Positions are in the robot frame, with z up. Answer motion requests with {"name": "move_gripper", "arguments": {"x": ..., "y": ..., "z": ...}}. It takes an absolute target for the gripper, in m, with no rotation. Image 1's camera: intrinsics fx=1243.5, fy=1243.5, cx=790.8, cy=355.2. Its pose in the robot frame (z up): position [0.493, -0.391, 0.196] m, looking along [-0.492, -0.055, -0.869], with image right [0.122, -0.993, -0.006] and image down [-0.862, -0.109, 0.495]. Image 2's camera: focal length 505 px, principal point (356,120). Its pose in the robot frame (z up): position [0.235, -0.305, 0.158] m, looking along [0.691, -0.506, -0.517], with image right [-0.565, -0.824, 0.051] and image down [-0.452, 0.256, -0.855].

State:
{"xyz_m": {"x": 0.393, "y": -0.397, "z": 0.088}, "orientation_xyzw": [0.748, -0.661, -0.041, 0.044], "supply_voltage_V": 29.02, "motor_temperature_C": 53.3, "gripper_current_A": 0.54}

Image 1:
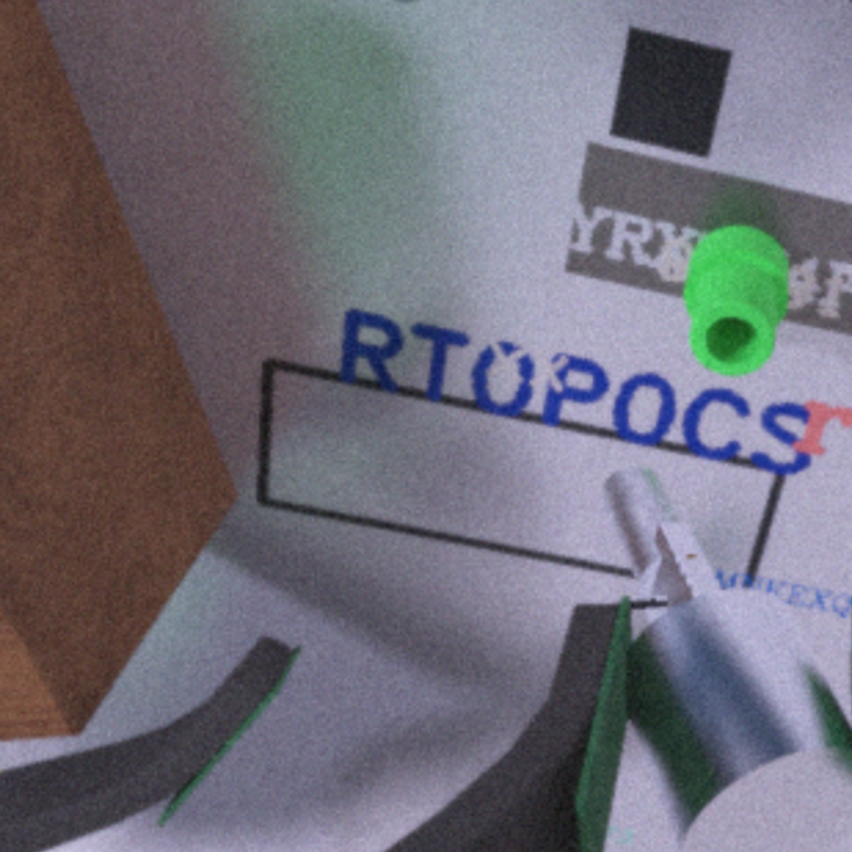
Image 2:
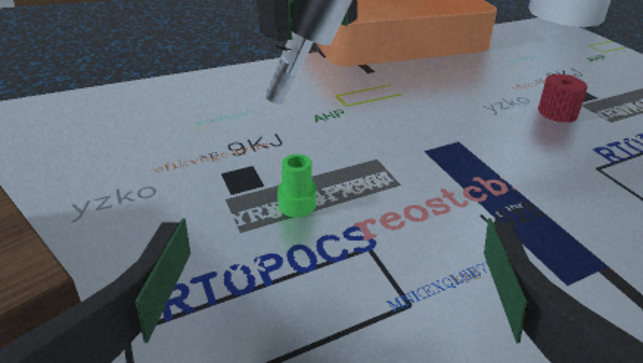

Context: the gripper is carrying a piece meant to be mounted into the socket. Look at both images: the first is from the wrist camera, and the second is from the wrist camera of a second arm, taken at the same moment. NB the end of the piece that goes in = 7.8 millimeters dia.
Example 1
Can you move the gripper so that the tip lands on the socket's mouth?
{"name": "move_gripper", "arguments": {"x": 0.396, "y": -0.409, "z": 0.051}}

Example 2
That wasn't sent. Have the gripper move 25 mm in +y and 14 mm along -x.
{"name": "move_gripper", "arguments": {"x": 0.379, "y": -0.372, "z": 0.088}}
